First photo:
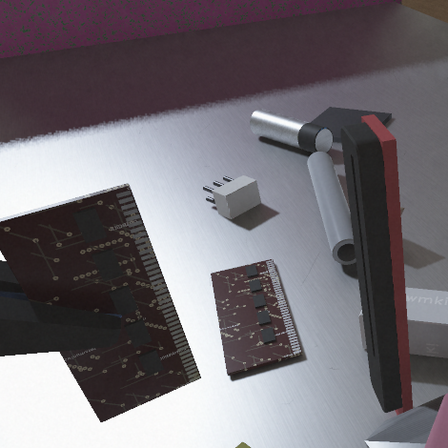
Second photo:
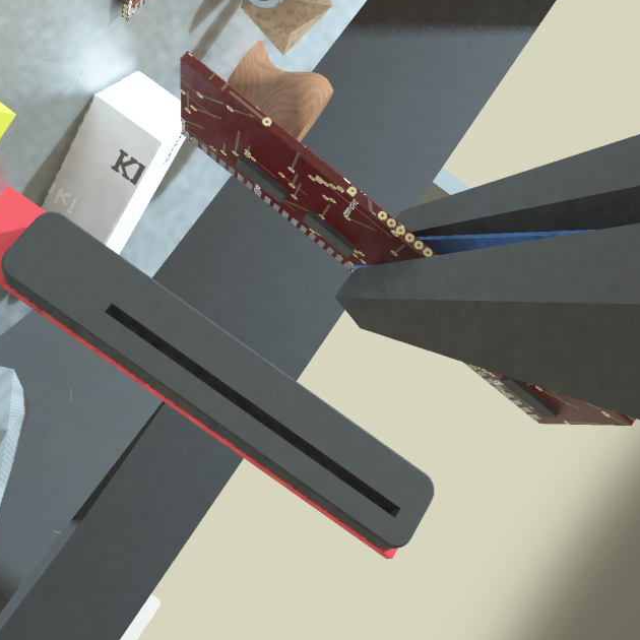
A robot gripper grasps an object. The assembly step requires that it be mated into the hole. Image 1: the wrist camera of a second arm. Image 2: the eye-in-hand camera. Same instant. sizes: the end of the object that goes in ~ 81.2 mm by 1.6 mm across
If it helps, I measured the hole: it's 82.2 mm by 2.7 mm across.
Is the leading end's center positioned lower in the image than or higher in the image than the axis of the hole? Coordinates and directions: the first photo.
Higher

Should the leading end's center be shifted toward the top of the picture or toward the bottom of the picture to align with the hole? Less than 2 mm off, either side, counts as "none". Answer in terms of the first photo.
Down

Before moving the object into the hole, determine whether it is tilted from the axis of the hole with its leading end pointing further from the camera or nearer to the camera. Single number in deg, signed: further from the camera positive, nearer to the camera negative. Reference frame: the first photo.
10

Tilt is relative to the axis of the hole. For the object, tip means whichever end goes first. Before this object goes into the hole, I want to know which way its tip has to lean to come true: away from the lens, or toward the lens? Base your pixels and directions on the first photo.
Toward the lens

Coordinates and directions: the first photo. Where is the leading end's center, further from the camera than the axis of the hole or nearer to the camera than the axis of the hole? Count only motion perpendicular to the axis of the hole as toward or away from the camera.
Further

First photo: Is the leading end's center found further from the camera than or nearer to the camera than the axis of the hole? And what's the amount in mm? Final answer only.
Further, 13.0 mm

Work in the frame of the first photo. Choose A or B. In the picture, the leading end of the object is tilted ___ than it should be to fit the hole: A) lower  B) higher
B

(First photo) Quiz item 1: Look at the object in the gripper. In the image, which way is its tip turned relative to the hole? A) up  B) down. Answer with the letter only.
A

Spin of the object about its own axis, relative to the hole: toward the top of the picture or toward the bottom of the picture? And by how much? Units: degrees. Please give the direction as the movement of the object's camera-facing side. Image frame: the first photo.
Down, 3 deg
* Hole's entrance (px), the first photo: (364, 269)
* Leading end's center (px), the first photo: (170, 293)
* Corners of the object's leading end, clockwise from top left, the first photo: (130, 188), (131, 191), (200, 374), (199, 372)
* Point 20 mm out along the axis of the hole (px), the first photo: (304, 284)
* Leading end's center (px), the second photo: (363, 276)
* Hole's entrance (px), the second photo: (254, 411)
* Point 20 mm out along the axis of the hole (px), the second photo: (273, 394)
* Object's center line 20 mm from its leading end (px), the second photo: (388, 256)
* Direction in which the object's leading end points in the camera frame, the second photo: [-0.16, 0.16, 0.97]
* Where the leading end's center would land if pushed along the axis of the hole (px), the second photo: (283, 356)
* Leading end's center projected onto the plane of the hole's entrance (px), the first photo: (352, 249)

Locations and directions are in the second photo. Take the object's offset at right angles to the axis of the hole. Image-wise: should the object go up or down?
Down

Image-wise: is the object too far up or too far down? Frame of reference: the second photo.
Too far up
